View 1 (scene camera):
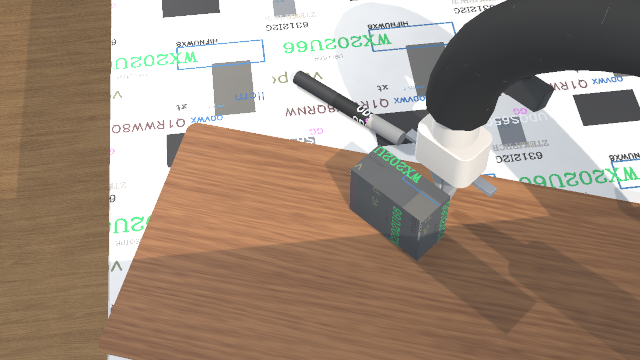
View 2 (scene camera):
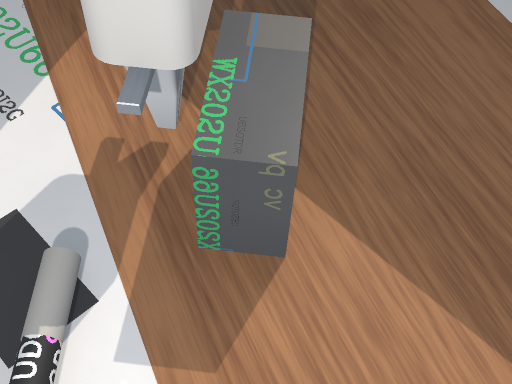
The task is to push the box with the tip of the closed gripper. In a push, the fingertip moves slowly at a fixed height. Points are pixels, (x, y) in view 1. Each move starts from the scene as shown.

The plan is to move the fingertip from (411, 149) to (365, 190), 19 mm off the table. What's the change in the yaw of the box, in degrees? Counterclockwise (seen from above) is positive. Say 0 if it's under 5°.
33

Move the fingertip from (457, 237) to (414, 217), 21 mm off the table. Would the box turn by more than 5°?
No.

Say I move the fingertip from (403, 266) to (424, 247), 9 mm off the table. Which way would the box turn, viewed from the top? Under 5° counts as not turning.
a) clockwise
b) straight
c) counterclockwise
c

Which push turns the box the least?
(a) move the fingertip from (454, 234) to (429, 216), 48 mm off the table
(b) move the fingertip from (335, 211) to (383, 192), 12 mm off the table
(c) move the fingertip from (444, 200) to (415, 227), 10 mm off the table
(a)

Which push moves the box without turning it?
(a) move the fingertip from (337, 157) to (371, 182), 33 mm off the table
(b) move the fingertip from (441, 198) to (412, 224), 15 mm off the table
(a)
